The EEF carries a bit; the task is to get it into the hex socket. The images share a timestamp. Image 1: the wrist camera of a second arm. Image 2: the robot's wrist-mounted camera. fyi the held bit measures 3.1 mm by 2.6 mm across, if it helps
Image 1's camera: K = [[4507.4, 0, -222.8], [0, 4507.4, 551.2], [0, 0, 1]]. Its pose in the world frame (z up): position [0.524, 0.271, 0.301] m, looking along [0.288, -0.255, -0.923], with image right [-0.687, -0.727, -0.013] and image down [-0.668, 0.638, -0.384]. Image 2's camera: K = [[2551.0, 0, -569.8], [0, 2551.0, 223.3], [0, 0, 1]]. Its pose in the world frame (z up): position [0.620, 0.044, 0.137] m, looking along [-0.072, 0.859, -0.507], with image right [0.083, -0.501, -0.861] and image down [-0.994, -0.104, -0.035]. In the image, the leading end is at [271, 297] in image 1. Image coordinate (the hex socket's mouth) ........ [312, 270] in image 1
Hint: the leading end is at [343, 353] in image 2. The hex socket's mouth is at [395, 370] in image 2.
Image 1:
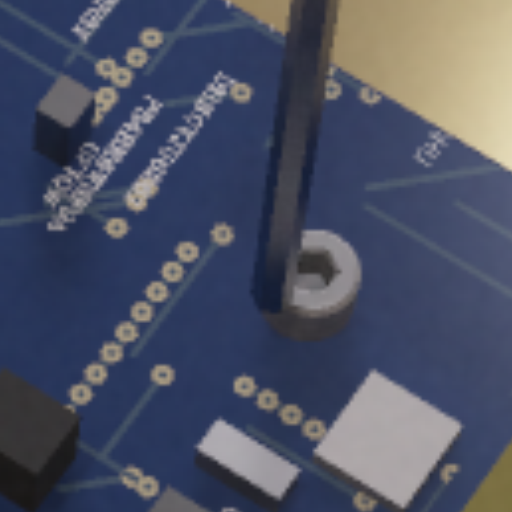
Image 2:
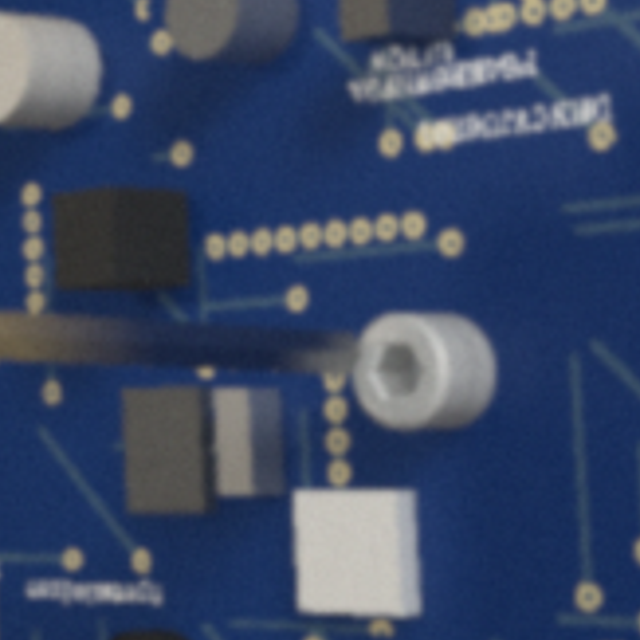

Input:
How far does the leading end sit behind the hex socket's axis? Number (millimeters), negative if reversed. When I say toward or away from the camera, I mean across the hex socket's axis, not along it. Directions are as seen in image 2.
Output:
3.7

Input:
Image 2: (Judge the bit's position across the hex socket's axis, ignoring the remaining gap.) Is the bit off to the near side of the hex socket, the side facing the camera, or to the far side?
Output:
far

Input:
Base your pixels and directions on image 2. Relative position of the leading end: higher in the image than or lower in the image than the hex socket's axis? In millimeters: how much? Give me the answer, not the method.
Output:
1.0 mm higher

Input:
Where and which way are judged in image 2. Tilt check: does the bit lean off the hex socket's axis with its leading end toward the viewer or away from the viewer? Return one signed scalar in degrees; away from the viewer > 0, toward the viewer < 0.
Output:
0
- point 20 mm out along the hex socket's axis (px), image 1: [341, 140]
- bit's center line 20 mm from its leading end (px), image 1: [291, 164]
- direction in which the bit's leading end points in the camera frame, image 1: [0.03, 0.40, 0.92]
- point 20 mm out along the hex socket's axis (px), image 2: [159, 368]
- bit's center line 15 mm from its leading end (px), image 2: [170, 344]
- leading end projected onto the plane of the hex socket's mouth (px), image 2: [345, 353]
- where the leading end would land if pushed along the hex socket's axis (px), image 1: [271, 298]

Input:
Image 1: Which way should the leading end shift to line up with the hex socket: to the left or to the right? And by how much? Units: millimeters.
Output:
2.5 mm right

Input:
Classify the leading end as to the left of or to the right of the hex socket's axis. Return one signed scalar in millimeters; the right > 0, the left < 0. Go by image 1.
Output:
-2.5

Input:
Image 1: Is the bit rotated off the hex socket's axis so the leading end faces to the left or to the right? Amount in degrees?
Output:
1° right

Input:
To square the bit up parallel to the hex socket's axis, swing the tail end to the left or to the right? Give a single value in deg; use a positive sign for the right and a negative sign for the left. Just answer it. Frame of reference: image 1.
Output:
1
